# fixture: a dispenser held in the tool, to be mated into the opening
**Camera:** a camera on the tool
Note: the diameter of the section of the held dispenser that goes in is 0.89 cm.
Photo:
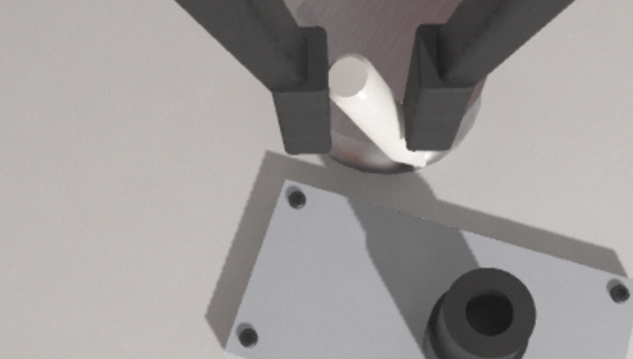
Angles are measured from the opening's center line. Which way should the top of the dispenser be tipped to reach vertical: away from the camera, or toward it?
away
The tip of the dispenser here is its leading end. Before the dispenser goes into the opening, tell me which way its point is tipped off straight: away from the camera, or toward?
Away
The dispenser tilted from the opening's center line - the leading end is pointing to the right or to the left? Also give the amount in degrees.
Right, 13°
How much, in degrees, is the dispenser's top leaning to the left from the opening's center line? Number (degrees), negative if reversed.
13
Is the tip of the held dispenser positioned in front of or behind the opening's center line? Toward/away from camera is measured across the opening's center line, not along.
Behind
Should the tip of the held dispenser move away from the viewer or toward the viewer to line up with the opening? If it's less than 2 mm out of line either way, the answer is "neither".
Toward
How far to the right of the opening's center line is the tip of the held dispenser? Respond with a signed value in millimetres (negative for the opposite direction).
-26.1
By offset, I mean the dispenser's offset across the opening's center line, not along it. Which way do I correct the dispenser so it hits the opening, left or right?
right
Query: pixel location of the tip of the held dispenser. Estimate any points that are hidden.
[422, 163]
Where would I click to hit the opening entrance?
[489, 312]
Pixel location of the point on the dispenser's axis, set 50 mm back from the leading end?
[366, 98]
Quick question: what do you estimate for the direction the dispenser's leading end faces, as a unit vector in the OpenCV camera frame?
[0.27, 0.19, 0.94]
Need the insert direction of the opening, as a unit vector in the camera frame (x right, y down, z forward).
[0.00, 0.33, 0.95]
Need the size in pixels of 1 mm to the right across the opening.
4.4
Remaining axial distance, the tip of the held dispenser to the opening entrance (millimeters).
4.7 mm
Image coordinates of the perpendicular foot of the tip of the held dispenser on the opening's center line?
[492, 307]
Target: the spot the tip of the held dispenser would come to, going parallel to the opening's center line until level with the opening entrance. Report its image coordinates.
[421, 170]
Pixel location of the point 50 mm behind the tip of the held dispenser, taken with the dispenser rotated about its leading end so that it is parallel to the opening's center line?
[440, 62]
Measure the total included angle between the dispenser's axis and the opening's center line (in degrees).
18°
